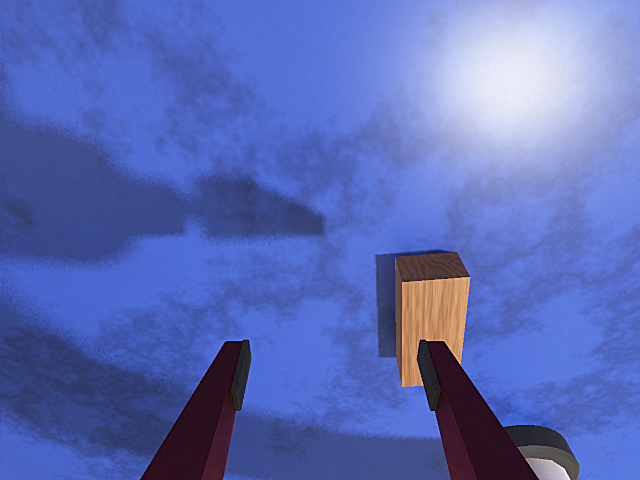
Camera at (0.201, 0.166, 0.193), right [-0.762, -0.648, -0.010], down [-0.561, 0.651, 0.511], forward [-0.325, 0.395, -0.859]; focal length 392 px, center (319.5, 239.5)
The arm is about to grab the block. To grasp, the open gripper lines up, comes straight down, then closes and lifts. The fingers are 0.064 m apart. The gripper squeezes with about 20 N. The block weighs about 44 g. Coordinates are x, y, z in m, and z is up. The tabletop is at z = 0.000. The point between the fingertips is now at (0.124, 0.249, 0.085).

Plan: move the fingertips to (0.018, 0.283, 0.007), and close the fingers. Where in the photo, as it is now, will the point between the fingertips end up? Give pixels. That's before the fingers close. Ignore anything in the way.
(415, 363)

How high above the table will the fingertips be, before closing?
0.007 m

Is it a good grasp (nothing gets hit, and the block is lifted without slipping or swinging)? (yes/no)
yes

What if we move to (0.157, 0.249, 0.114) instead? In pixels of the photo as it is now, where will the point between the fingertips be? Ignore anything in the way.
(253, 373)

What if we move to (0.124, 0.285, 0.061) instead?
(282, 352)
